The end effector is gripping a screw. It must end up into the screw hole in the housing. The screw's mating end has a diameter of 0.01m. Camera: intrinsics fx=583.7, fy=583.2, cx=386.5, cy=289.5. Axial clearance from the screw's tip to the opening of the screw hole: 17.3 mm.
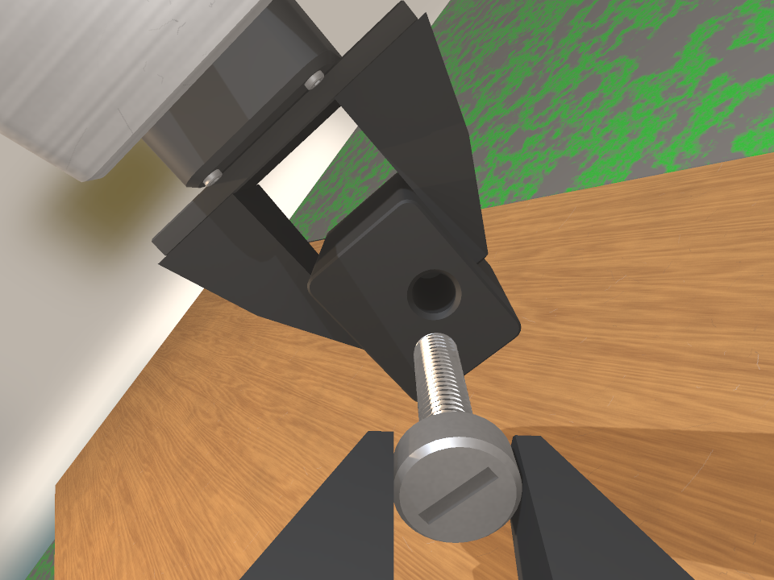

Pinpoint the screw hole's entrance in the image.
(434, 295)
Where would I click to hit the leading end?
(435, 352)
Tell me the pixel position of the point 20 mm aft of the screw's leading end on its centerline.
(442, 398)
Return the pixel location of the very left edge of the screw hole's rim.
(412, 298)
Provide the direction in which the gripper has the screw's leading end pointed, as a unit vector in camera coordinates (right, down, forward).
[0.01, -0.34, 0.94]
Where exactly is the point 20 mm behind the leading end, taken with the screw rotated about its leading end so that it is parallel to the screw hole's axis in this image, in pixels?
(443, 399)
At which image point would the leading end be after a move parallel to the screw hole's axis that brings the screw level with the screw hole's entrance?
(430, 320)
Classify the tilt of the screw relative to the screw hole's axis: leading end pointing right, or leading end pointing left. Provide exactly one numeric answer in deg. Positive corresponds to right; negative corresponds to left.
0
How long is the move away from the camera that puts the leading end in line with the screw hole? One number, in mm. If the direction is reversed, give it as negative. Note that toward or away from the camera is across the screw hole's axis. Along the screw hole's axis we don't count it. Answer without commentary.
-7
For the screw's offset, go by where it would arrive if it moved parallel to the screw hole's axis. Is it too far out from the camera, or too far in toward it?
Too far out from the camera, 7 mm.
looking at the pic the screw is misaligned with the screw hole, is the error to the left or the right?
to the left
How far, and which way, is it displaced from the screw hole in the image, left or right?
2 mm left
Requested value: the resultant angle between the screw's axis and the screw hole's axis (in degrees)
0
